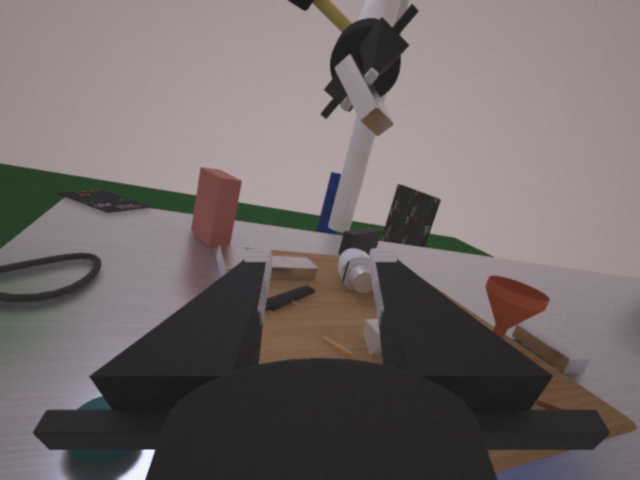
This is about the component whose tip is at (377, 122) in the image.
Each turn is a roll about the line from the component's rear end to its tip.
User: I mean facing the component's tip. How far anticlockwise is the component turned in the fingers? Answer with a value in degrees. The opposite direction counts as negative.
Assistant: -13
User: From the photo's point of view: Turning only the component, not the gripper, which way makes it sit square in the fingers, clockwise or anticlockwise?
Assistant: anticlockwise
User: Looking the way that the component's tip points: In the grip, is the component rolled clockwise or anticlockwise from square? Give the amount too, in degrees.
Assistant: anticlockwise, 13°
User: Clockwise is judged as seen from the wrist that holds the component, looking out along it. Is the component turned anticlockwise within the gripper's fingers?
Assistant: yes
